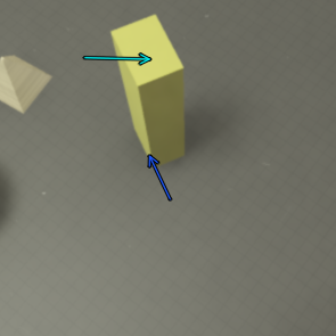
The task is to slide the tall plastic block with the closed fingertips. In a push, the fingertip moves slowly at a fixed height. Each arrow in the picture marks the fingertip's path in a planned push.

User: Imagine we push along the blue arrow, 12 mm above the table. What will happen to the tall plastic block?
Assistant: It slides, and turns clockwise by about 20° (seen from above).
